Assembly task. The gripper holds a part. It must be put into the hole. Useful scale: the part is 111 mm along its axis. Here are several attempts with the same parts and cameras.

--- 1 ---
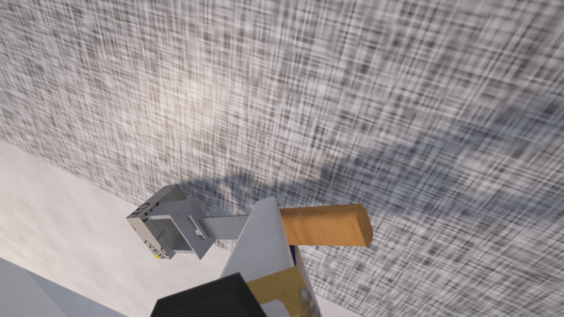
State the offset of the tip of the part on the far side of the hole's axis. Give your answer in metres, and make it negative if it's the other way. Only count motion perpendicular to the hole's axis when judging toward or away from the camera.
0.000

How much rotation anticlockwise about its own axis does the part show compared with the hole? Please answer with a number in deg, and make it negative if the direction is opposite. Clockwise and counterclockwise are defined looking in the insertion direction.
0

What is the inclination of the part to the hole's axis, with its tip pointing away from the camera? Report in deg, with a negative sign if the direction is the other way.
0
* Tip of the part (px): [203, 228]
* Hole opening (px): [196, 228]
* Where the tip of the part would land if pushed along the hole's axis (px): [196, 228]
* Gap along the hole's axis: 0.007 m

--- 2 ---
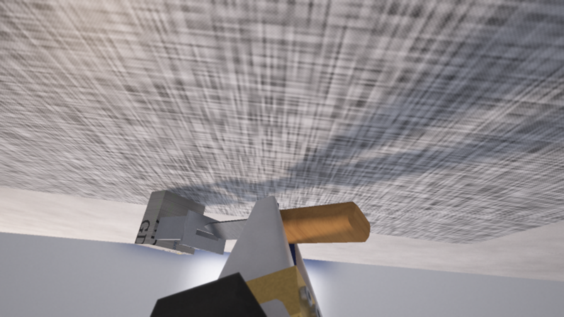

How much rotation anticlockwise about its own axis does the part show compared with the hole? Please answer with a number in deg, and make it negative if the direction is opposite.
-21

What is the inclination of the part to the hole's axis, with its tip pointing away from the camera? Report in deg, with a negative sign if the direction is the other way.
7
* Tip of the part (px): [210, 231]
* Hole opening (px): [207, 235]
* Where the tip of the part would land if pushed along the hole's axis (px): [207, 231]
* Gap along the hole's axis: 0.003 m

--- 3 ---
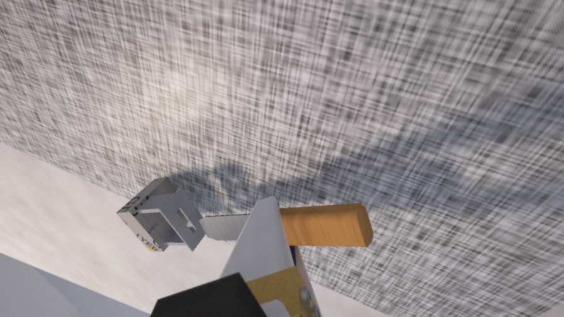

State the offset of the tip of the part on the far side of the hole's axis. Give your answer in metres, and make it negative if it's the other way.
0.004

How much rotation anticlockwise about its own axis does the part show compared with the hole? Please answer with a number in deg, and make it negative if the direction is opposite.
-9

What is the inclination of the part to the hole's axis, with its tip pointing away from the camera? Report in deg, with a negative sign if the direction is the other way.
0
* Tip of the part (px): [203, 228]
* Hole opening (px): [187, 221]
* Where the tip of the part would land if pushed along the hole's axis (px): [191, 228]
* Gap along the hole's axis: 0.012 m

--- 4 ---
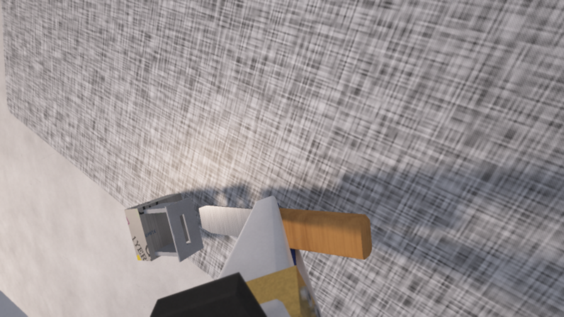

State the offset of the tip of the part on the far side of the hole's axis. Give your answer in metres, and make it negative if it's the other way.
-0.003

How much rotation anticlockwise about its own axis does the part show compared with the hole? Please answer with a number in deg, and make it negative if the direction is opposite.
1

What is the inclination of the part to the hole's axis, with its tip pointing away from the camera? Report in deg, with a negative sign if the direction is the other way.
-2
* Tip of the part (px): [200, 218]
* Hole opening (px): [185, 229]
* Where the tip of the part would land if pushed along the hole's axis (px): [182, 218]
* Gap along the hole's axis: 0.018 m

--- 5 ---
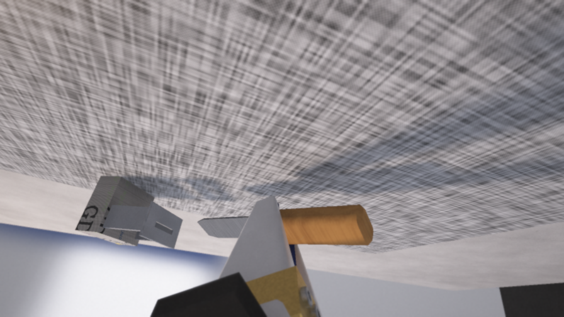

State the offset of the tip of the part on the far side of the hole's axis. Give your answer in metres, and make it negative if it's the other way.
0.000

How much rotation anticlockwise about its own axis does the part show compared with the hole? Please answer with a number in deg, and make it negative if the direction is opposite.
-23

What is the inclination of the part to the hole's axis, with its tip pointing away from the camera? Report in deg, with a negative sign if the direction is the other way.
20
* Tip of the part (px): [203, 228]
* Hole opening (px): [164, 228]
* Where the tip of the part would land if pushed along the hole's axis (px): [165, 225]
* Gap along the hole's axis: 0.029 m

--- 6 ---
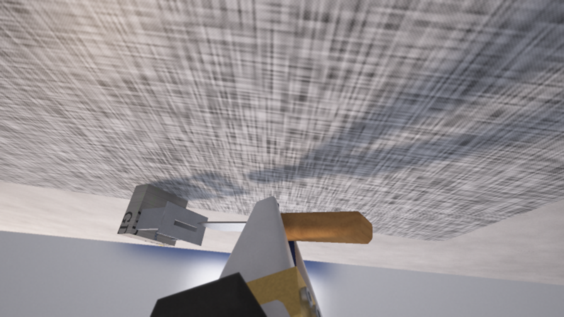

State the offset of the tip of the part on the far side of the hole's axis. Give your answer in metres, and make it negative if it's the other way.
-0.004

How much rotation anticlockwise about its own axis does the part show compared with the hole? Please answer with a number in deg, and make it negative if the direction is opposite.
0

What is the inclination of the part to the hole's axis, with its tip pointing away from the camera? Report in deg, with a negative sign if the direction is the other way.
2
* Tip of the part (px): [205, 226]
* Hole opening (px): [186, 226]
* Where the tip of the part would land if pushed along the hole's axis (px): [181, 226]
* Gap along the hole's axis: 0.025 m
